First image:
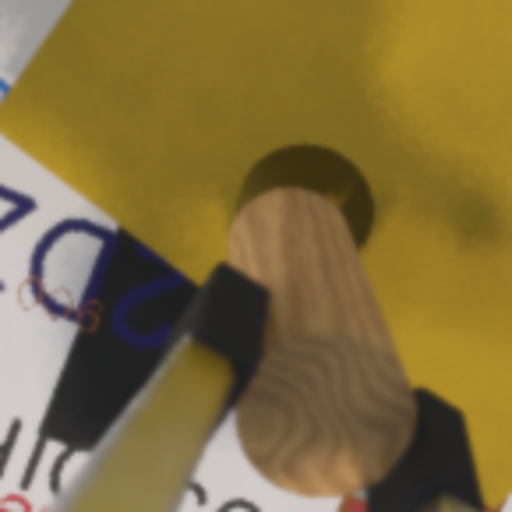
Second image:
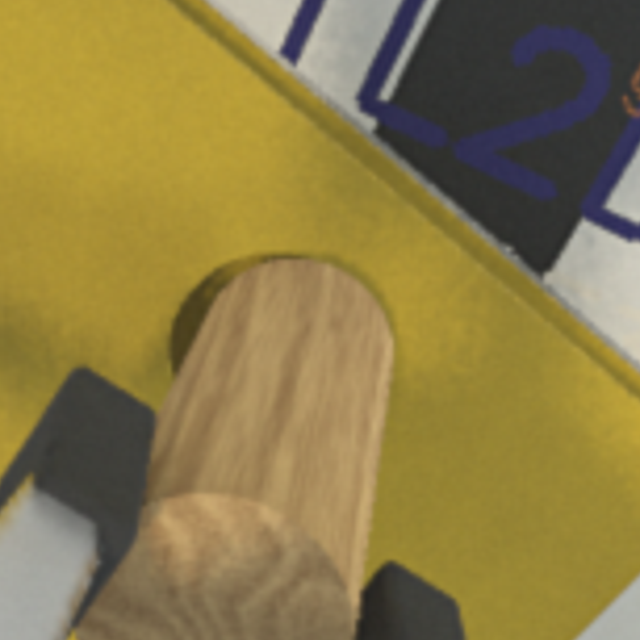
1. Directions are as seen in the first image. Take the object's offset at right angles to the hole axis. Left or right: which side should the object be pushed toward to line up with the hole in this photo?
right
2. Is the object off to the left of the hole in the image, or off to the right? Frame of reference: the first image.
It's off to the left.
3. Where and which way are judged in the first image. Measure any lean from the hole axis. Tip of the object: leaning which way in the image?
Left
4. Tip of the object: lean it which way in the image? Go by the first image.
Right
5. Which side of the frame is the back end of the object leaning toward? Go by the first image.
Right
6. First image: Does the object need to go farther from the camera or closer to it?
Closer to the camera, by 4.2 mm.
